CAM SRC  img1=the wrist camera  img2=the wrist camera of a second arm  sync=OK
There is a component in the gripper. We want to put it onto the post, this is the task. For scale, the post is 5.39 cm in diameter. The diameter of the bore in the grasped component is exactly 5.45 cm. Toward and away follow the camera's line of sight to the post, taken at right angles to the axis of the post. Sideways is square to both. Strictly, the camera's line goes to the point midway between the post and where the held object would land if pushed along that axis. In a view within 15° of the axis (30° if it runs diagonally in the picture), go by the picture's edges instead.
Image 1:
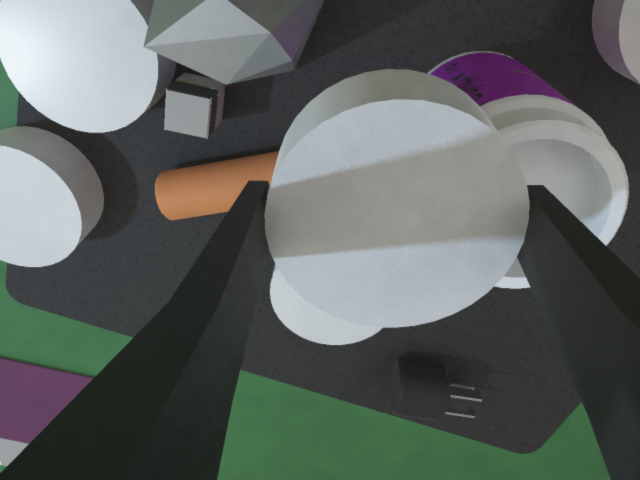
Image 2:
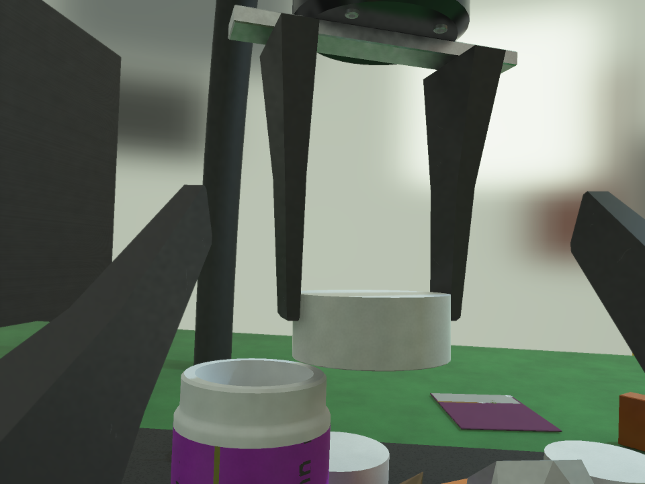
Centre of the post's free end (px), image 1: [529, 213]
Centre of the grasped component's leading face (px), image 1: [387, 182]
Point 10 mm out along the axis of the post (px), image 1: [540, 230]
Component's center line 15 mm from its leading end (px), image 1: [392, 209]
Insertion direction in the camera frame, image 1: [0.05, -0.50, 0.87]
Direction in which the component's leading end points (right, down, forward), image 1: [0.03, -0.52, 0.85]
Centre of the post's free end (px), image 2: [255, 371]
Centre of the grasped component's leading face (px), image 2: [370, 356]
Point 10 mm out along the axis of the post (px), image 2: [256, 345]
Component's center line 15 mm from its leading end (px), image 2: [370, 316]
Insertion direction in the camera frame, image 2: [-0.04, 1.00, -0.02]
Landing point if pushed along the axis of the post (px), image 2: [369, 375]
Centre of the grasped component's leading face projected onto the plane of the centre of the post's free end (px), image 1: [386, 171]
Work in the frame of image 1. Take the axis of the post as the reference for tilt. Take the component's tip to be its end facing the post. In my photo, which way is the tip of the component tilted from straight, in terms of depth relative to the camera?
Toward the camera
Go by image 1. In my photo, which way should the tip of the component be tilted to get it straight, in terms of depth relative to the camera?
Away from the camera
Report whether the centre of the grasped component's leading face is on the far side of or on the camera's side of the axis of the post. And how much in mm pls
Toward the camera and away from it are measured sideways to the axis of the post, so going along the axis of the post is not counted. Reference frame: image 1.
29.2 mm to the camera's side
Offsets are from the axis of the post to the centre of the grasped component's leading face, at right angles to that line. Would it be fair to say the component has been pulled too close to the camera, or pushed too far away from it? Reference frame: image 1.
pulled
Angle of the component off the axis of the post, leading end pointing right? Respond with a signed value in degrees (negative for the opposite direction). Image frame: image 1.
0
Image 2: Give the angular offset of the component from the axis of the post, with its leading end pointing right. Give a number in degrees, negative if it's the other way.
+1
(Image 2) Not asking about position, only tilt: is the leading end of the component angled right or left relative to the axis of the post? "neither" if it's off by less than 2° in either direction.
neither
